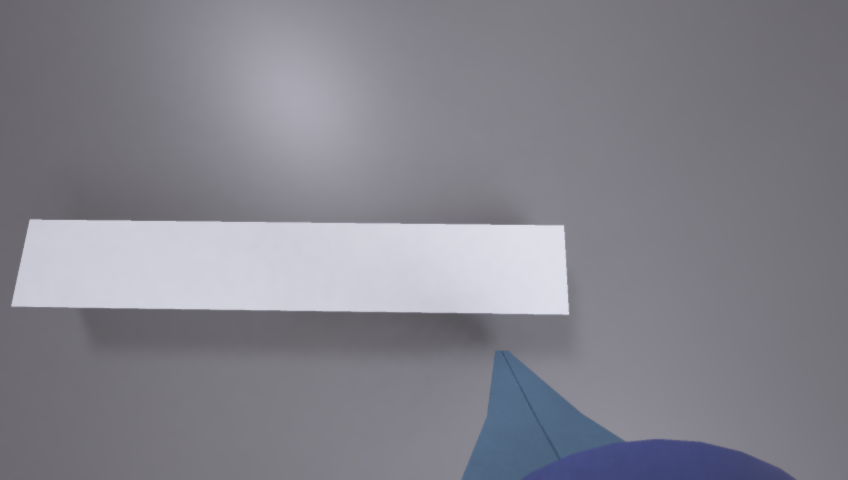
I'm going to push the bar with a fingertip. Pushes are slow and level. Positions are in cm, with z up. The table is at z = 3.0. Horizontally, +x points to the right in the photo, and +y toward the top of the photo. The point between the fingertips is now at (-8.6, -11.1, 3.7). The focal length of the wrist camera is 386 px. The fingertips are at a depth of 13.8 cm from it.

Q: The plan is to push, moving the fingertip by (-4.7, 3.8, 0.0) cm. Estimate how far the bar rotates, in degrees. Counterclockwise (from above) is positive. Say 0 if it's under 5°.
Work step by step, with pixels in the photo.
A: The push goes from (501, 354) to (373, 251).
In the photo, it goes mostly left.
The center of mass is at (302, 269). Projected to the push's height, it's at (307, 271).
The push's line passes above the center of mass.
Pushing left, above the center of mass, turns it counterclockwise.
Answer: 15

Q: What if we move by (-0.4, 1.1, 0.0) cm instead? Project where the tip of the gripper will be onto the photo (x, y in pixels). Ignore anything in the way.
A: (489, 324)

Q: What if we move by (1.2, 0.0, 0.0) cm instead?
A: (534, 355)

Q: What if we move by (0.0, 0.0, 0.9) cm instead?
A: (505, 357)

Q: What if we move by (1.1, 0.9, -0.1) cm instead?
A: (530, 328)
